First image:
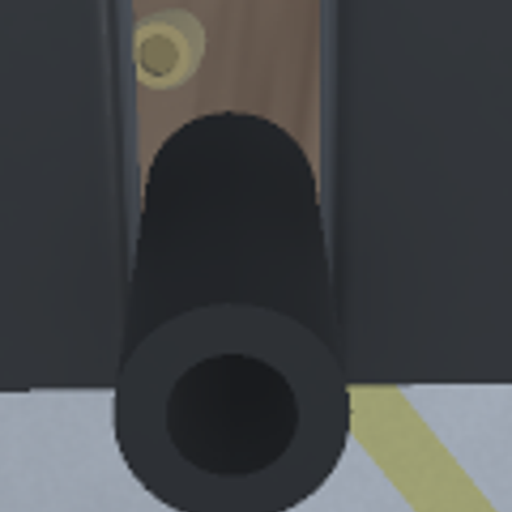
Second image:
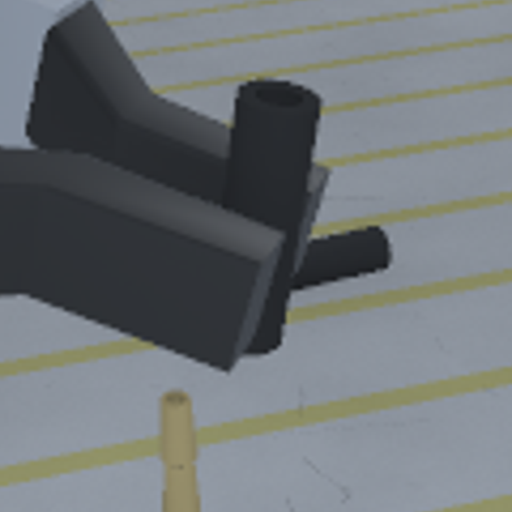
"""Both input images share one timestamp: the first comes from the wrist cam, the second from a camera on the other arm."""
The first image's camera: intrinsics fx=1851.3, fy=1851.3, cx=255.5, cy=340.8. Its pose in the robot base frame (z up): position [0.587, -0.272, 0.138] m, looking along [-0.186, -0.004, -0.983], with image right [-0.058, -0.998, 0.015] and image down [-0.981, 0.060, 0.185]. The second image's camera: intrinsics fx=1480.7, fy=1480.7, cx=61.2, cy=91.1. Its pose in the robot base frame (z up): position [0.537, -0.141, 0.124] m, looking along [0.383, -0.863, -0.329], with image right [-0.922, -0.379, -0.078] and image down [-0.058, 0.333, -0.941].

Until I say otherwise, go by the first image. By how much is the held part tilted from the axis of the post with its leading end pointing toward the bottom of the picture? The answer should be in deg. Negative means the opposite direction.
-10.2
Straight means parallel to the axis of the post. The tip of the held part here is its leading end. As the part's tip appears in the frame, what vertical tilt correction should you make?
Tip tilted down
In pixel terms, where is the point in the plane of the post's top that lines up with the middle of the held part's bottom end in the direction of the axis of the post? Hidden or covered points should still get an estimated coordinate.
(230, 180)
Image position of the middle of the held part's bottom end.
(230, 193)
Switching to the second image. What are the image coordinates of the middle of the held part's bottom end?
(242, 335)
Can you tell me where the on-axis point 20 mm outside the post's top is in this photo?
(164, 225)
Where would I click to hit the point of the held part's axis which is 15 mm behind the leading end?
(261, 208)
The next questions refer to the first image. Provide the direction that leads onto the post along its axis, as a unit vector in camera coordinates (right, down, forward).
[-0.01, -0.19, 0.98]
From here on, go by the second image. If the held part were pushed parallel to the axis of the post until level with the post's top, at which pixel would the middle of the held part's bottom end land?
(244, 391)
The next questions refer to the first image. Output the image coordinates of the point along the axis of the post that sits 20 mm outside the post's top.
(140, 72)
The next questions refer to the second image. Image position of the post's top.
(175, 398)
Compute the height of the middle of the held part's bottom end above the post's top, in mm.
7
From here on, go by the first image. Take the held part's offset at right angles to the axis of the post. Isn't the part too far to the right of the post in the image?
Yes
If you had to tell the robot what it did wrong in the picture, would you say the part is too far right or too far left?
I'd say it's too far right.
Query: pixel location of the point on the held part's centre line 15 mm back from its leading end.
(231, 297)
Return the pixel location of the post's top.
(158, 55)
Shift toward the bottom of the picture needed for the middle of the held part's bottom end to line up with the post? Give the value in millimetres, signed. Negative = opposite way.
-6
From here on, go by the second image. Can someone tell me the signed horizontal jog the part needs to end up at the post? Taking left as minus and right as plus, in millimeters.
-7 mm
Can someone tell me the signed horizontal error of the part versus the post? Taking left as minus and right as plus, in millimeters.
+7 mm
